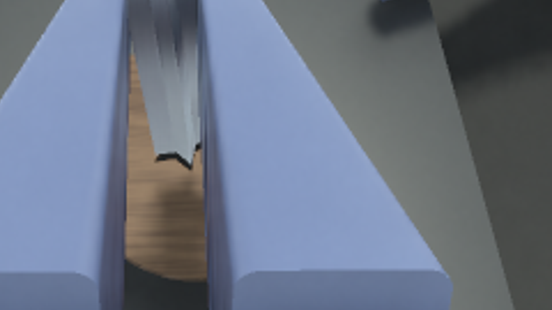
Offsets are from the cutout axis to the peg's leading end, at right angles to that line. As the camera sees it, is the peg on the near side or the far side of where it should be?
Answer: the near side
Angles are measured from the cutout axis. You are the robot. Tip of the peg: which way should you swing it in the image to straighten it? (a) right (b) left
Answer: b
